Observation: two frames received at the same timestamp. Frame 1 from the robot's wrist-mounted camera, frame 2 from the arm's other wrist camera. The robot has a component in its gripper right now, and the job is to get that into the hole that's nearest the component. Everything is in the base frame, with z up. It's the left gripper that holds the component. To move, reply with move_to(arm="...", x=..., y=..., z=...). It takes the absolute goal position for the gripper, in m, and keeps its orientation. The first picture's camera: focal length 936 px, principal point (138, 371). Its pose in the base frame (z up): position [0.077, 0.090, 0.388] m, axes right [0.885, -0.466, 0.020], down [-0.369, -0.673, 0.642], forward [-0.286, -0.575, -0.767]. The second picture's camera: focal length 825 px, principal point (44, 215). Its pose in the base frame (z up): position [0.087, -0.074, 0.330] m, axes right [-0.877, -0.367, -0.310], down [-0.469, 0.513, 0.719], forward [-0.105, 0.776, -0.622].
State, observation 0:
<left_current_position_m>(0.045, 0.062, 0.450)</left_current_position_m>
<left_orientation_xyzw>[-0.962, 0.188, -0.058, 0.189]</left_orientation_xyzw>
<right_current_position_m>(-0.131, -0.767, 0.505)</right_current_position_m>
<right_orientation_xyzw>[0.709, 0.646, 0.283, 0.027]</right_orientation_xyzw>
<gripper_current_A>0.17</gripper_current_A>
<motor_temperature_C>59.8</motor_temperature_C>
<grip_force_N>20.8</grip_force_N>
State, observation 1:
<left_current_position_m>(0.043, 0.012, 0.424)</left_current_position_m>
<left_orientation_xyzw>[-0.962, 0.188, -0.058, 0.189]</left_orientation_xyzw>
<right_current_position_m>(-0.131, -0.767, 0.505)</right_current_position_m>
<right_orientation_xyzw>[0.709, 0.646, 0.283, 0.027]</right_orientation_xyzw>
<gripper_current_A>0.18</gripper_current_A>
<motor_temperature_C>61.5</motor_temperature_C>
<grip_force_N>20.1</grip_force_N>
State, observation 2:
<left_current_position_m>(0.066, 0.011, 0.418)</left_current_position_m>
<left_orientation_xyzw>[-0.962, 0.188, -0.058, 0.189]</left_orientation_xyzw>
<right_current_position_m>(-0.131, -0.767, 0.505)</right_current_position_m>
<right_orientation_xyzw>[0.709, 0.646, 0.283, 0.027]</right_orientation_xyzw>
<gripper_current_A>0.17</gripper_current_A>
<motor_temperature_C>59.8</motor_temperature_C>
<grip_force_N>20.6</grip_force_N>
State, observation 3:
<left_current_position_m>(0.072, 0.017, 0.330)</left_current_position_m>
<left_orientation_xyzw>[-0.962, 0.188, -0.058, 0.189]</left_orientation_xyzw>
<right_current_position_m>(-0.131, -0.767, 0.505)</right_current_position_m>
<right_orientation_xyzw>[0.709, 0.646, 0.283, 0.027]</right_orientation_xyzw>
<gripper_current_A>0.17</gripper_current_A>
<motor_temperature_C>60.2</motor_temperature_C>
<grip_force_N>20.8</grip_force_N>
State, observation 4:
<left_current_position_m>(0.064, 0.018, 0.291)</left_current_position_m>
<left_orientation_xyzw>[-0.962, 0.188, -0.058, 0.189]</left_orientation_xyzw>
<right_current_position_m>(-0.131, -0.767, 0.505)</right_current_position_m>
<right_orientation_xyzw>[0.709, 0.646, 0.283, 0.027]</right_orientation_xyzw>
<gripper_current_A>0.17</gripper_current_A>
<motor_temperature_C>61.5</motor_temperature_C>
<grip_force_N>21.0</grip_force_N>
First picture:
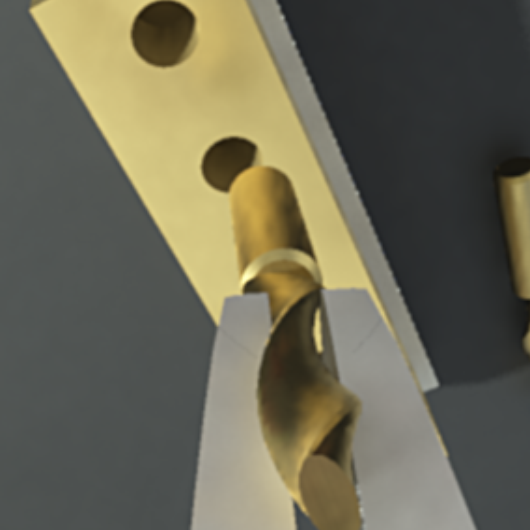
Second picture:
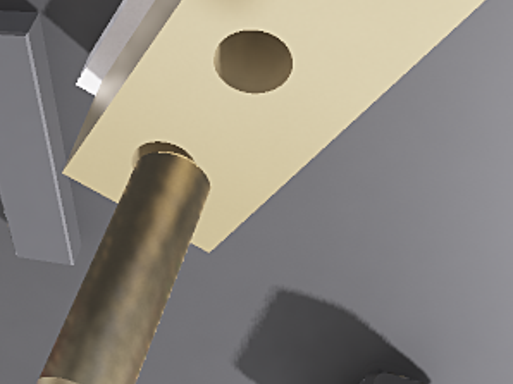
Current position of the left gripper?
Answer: (0.064, 0.018, 0.291)
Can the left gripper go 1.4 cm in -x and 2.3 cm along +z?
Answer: move_to(arm="left", x=0.050, y=0.018, z=0.314)
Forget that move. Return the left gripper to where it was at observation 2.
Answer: move_to(arm="left", x=0.066, y=0.011, z=0.418)
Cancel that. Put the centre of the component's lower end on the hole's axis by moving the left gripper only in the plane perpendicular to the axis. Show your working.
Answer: Now at (0.064, 0.018, 0.291)
Move by (-0.005, -0.005, 0.000)
x: 0.064 - 0.005 = 0.059
y: 0.018 - 0.005 = 0.013
z: 0.291 + 0.000 = 0.291
=> move_to(arm="left", x=0.059, y=0.013, z=0.291)
